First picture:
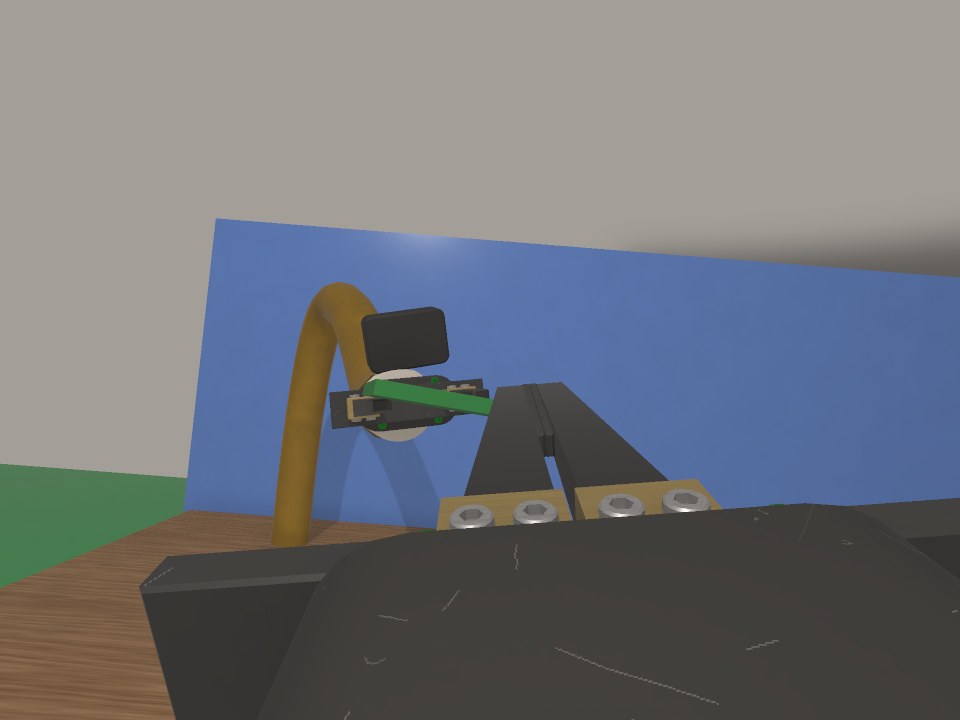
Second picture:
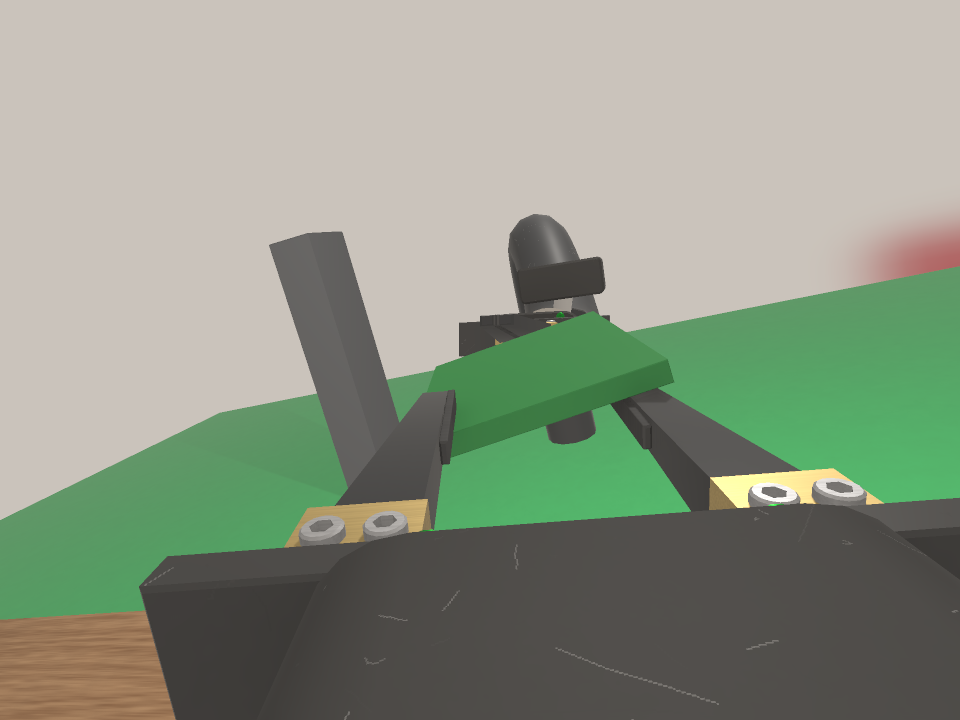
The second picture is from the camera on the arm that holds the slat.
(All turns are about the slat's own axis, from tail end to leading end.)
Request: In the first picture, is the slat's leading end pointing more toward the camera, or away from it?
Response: toward
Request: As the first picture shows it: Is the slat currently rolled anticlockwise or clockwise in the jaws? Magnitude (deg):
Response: clockwise, 15°
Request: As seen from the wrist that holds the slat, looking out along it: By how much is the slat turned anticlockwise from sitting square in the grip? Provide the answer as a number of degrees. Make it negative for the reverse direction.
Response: 15
